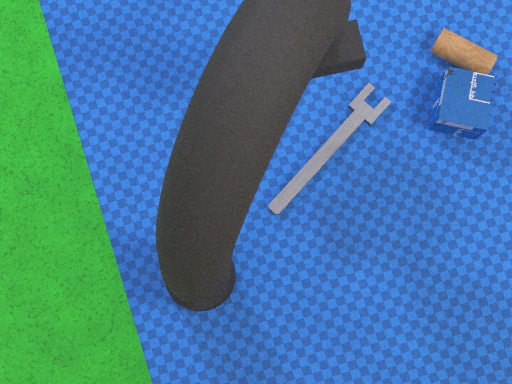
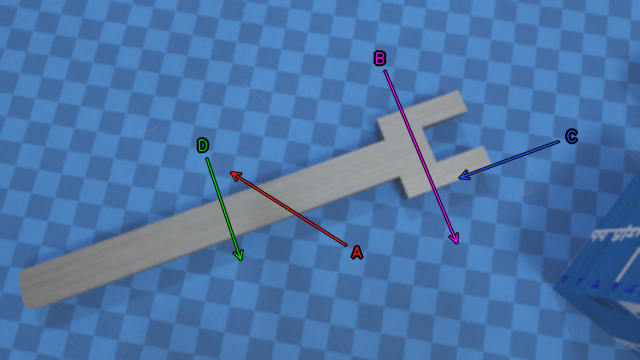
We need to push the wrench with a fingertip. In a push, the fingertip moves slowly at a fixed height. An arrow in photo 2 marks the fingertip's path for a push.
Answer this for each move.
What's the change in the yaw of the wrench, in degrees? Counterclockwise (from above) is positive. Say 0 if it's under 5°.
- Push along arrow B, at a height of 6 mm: -31
